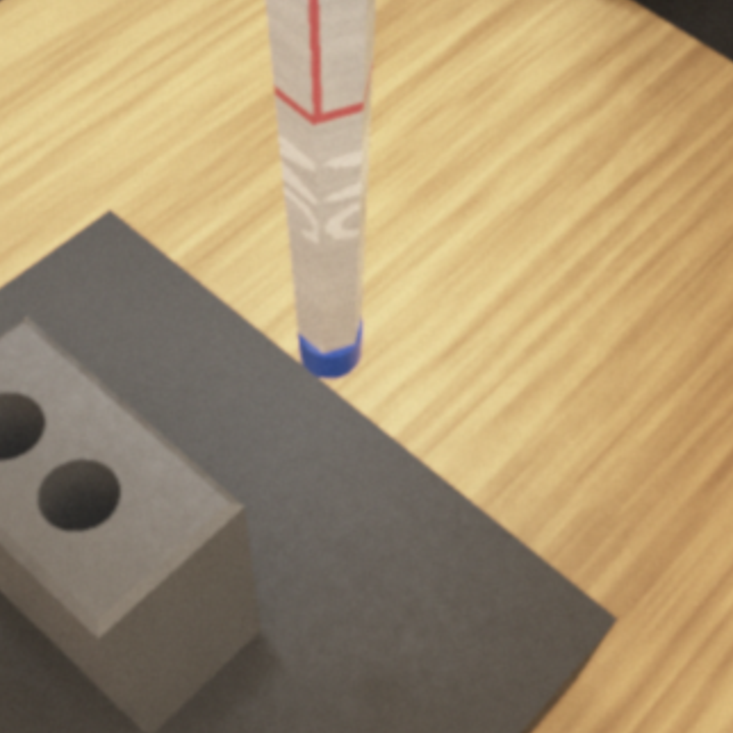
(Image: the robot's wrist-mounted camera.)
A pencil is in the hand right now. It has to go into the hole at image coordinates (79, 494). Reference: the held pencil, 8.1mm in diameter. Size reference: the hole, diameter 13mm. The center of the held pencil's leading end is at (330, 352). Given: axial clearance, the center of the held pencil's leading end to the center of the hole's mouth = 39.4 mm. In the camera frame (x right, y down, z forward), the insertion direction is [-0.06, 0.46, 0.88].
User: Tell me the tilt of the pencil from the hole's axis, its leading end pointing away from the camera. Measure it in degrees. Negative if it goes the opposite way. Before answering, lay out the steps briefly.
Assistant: If it were straight, the pencil would be seen about 35° from end-on
It's seen about 22° from end-on
Its tail end leans 35 - 22 = 13° toward the camera, so its leading end points away from the camera
Answer: 13
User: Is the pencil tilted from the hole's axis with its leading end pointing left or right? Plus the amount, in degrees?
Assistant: Right, 4°
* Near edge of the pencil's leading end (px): (336, 374)
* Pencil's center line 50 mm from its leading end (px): (325, 130)
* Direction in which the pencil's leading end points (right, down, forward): [-0.04, 0.25, 0.97]
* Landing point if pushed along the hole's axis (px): (328, 493)
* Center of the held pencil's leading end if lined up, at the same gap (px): (19, 351)
